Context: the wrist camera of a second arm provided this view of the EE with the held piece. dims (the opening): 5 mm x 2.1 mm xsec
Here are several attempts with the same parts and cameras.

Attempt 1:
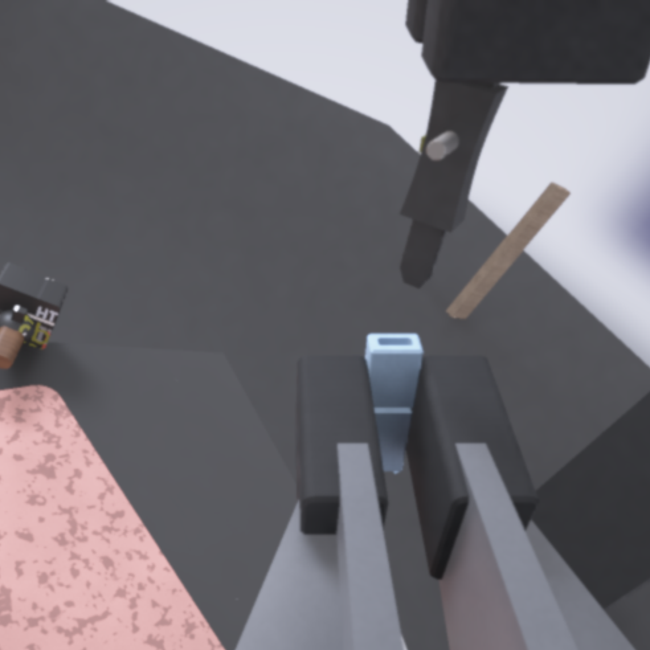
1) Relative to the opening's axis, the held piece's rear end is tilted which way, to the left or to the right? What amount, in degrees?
Right, 7 degrees
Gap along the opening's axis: 9.6 mm

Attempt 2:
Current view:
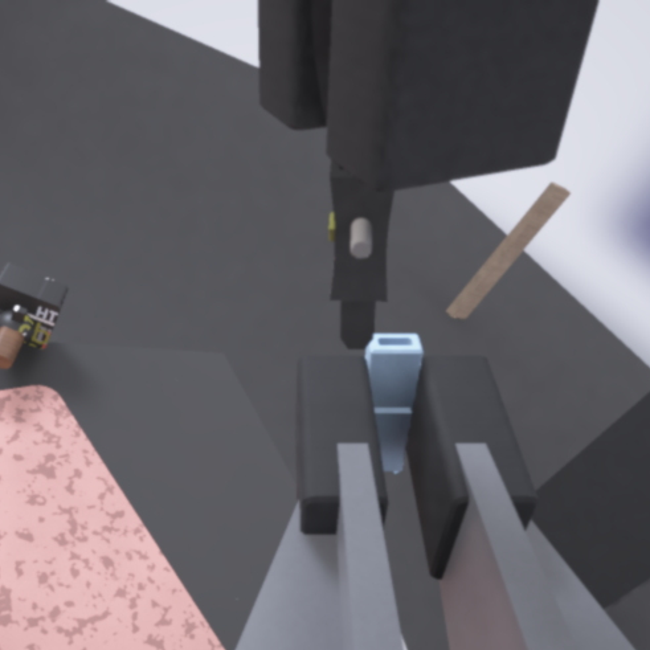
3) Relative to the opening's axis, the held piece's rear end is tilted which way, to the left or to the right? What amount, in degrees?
Left, 2 degrees
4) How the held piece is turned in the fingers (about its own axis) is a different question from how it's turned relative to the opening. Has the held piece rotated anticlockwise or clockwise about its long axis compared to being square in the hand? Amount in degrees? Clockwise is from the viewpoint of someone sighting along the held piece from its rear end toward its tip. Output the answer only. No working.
Clockwise, 28 degrees
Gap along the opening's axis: 3.4 mm

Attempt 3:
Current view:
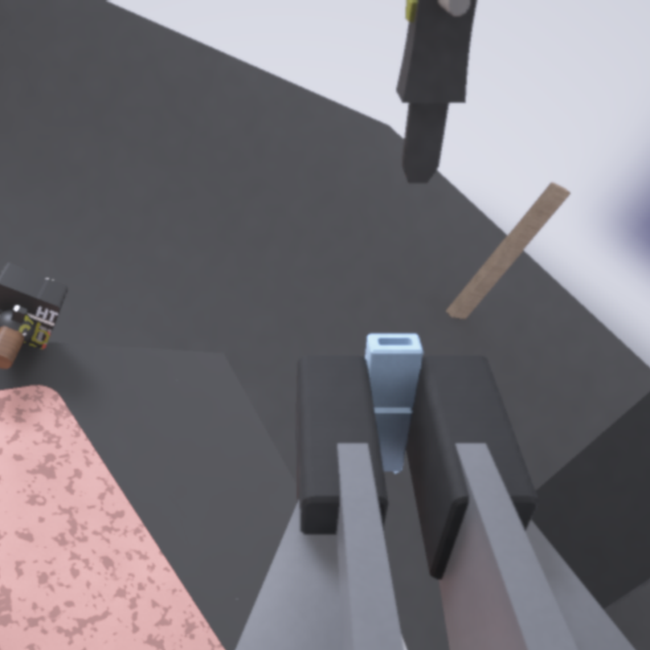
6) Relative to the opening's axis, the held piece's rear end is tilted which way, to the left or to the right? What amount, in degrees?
0 degrees
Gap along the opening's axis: 23.8 mm

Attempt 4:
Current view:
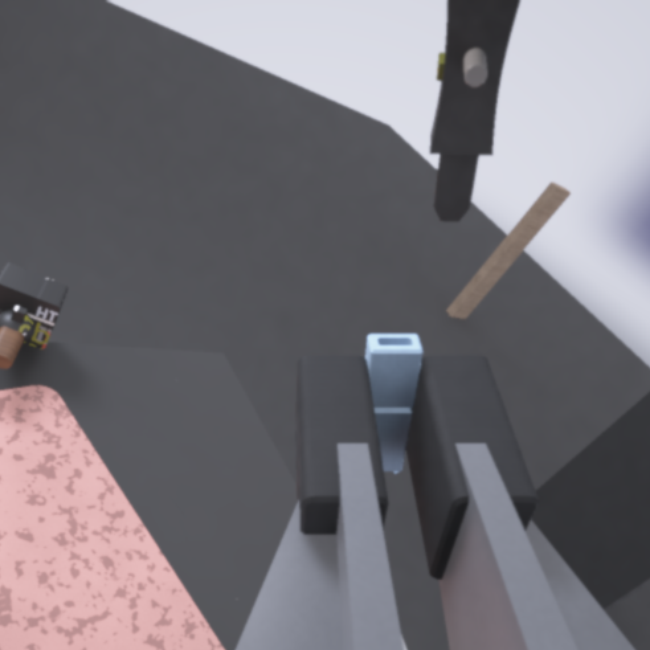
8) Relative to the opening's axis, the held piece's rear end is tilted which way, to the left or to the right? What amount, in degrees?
Left, 2 degrees
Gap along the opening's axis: 18.9 mm

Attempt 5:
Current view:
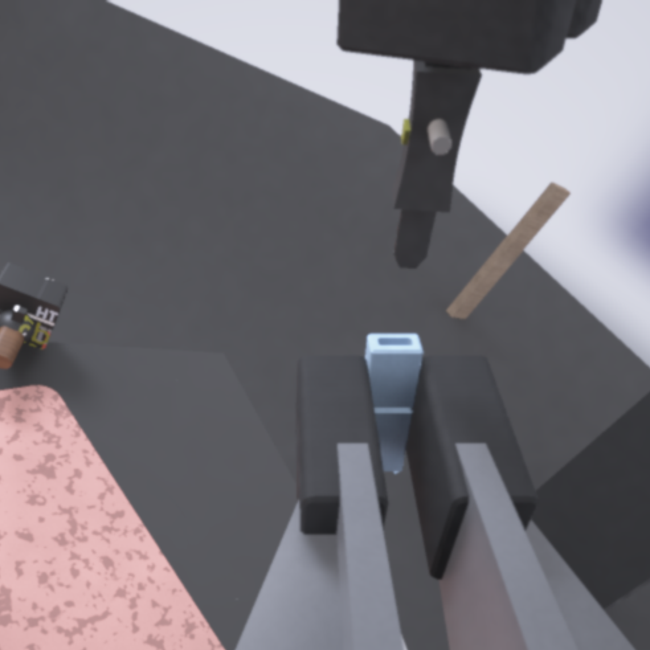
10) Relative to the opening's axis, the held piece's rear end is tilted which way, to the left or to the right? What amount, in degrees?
Right, 3 degrees
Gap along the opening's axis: 11.1 mm

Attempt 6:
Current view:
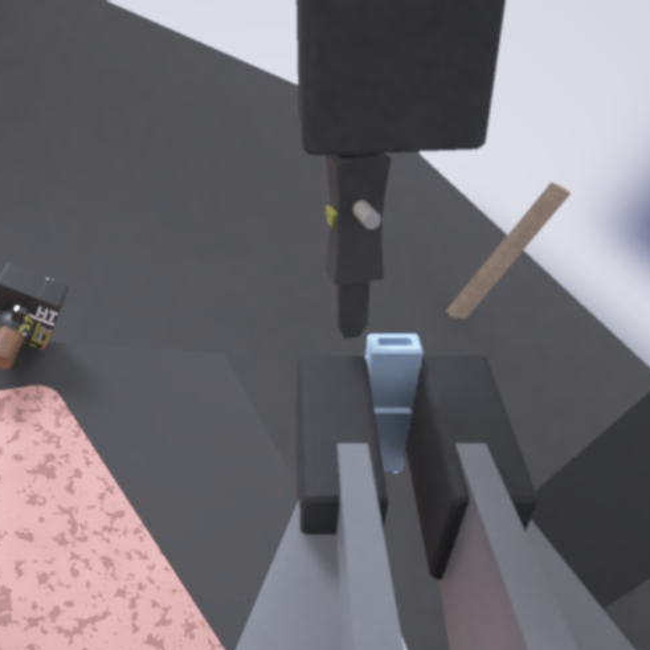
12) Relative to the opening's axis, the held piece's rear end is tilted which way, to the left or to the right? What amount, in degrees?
Left, 3 degrees
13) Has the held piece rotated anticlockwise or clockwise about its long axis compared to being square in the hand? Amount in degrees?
Anticlockwise, 11 degrees
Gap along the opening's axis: 0.2 mm

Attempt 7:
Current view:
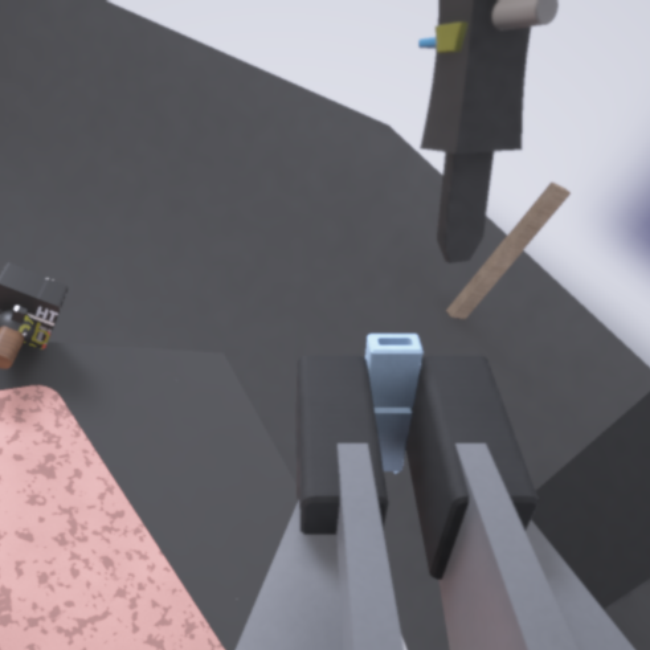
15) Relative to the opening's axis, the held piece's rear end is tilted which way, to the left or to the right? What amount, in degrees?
Left, 4 degrees
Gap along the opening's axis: 24.8 mm

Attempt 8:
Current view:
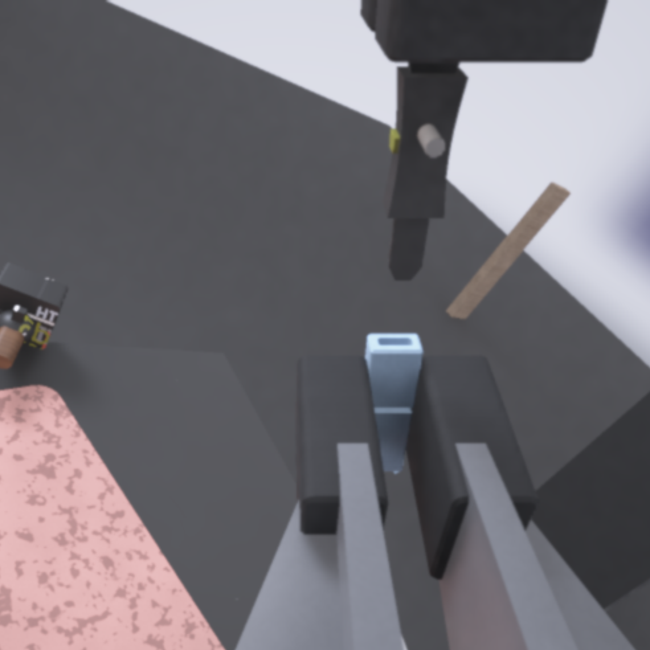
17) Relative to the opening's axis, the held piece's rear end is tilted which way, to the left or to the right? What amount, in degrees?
0 degrees
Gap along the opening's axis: 10.4 mm
